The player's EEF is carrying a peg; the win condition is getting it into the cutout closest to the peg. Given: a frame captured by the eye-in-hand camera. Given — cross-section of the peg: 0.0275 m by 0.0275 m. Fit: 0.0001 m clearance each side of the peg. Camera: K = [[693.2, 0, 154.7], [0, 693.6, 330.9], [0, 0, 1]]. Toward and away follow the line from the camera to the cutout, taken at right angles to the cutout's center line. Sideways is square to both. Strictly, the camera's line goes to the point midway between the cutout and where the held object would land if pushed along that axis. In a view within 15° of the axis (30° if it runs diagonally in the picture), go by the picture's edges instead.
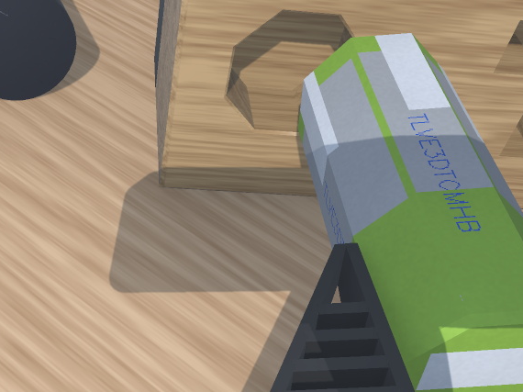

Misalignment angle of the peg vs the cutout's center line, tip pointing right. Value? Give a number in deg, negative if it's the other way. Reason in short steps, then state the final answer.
Tip at (366, 96)
50 mm back along its center line: (438, 272)
If it were straight, that would be at (433, 272)
The difference has a component of 5.2 px right
At about 6.74 px/mm, that's 5.2 / 6.74 = 0.8 mm
Its rear end leans asin(0.8 / 50) = 1° that way, so its tip points left
Answer: -1
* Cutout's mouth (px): (294, 77)
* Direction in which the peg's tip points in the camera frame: [-0.04, -0.78, 0.63]
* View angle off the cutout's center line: 33°
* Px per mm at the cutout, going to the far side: 4.0
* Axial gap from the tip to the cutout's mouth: 9.8 mm
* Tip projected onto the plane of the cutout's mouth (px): (357, 70)
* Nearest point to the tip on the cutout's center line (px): (301, 103)
